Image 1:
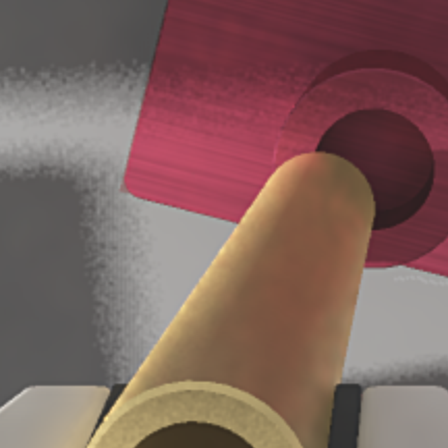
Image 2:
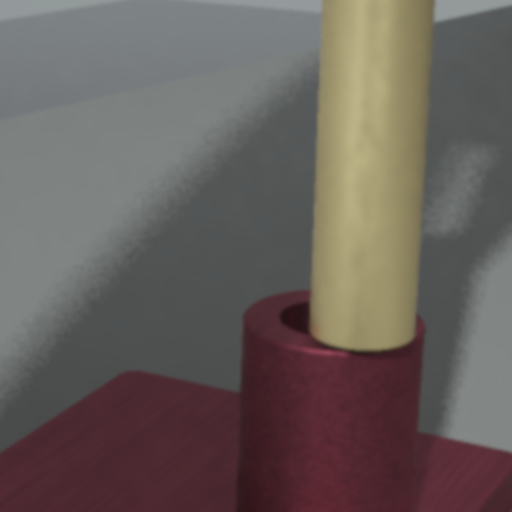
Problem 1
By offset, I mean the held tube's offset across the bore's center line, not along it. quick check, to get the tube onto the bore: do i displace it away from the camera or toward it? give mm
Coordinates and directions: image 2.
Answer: away from the camera, 8.9 mm
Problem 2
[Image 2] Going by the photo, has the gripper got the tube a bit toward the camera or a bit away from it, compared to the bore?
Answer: A bit toward the camera, 8.9 mm.
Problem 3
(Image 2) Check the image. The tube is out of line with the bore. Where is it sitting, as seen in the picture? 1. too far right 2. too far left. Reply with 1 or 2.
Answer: 1
